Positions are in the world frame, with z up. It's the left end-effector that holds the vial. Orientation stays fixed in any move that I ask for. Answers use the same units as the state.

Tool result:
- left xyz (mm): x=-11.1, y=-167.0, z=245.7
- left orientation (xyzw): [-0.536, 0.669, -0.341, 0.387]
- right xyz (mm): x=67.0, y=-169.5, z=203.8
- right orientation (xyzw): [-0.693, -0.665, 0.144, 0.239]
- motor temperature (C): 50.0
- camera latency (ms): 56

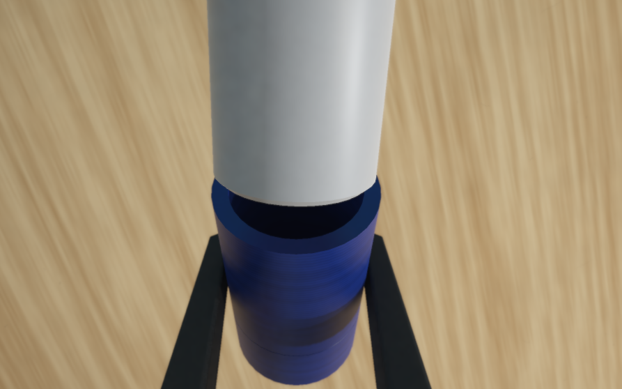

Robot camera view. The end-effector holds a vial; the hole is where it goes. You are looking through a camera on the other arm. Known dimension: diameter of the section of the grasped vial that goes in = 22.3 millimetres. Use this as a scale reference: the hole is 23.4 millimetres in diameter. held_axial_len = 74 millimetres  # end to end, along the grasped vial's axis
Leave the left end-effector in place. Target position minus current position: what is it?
x=0.0, y=0.0, z=0.0
